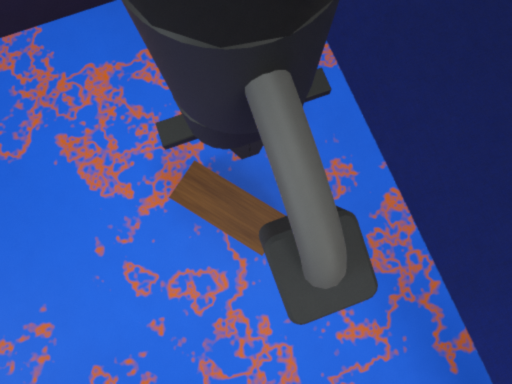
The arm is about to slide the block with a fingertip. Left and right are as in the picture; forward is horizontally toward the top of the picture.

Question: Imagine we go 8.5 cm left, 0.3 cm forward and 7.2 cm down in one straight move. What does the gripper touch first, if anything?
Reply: Nothing
